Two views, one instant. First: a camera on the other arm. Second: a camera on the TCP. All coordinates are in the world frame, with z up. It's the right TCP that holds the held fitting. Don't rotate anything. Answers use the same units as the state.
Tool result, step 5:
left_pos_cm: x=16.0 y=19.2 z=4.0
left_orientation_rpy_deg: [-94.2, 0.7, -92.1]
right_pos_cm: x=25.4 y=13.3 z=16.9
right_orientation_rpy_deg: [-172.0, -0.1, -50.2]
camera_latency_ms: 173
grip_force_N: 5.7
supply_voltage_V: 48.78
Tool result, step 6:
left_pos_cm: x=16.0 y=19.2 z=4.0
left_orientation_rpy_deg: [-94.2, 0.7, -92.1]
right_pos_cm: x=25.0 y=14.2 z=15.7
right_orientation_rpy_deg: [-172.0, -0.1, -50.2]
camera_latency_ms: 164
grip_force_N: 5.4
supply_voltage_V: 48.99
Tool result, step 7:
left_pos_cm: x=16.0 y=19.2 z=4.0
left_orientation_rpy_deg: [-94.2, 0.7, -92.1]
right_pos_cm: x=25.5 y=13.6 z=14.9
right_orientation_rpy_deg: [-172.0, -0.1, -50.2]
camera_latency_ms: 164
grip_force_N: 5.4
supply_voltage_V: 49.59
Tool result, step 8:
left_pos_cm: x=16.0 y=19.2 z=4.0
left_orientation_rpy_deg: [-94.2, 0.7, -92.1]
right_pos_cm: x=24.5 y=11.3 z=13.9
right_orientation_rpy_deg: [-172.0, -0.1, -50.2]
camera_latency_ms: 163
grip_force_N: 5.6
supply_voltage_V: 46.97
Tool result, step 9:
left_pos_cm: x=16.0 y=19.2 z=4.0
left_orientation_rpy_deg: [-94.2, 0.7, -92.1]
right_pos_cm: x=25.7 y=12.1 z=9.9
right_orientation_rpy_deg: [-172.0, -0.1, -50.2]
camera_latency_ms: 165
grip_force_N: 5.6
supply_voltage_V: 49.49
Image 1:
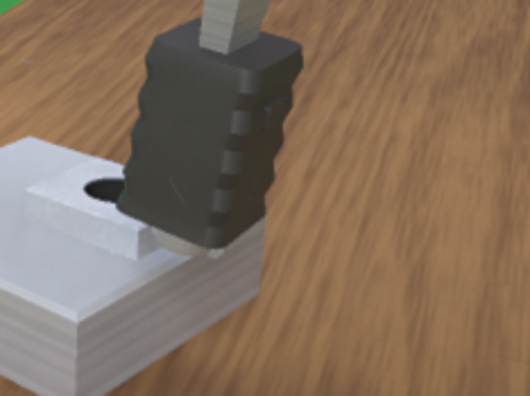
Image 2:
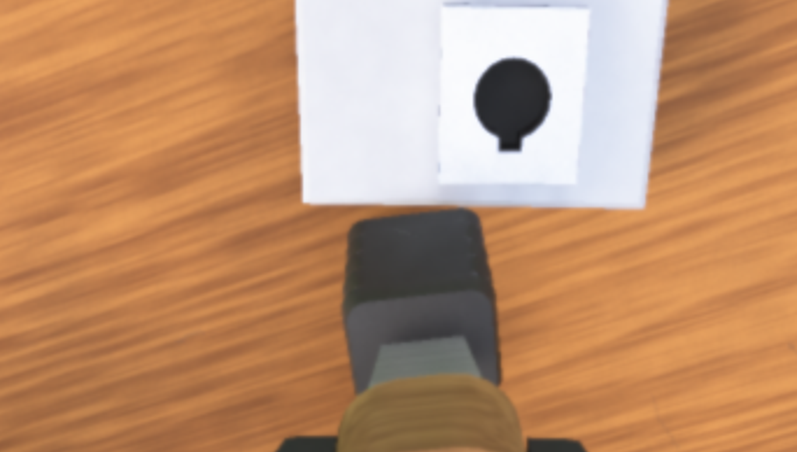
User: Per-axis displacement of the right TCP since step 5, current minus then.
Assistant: x=0.3 y=-1.2 z=-7.0
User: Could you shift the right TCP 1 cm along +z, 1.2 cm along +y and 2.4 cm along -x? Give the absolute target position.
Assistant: x=23.3 y=13.3 z=10.9
